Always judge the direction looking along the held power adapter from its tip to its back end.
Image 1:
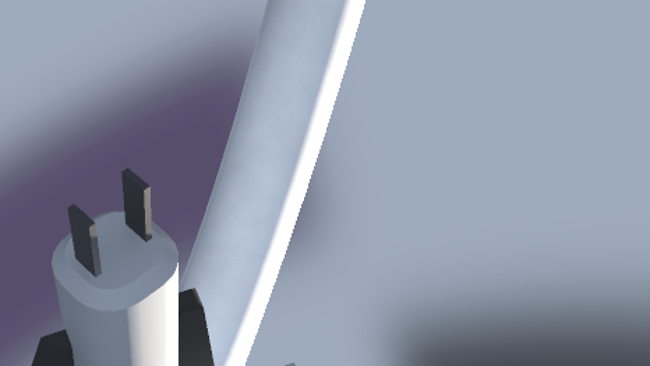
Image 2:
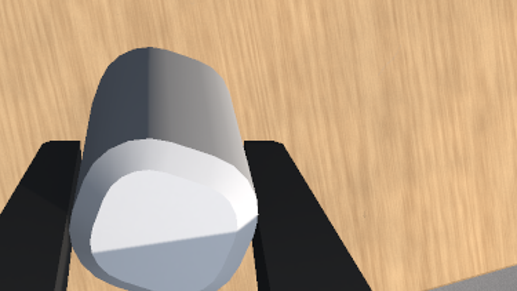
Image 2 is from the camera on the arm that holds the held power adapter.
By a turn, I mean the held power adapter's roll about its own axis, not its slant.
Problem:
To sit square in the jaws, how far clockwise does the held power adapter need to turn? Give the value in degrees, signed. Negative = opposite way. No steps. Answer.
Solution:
20
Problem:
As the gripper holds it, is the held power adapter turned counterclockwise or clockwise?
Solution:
Counterclockwise
